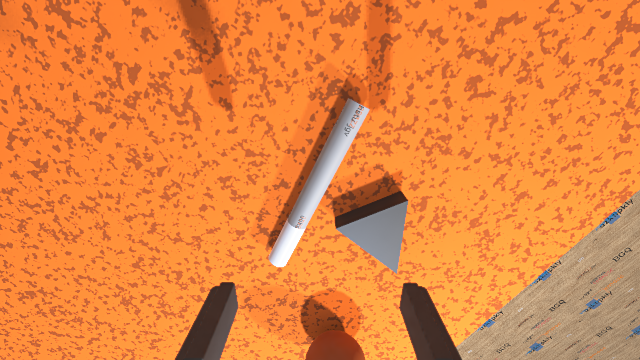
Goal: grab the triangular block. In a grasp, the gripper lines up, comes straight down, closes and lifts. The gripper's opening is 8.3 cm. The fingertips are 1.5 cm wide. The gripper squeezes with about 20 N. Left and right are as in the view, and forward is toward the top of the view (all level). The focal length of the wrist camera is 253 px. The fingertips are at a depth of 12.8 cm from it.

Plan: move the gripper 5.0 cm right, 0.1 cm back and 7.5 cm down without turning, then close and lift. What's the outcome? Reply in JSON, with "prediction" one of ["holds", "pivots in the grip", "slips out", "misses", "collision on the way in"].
{"prediction": "holds"}

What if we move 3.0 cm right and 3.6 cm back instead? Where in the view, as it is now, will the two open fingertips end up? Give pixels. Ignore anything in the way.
(298, 343) and (446, 343)

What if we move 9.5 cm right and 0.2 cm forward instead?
(424, 291) and (588, 292)
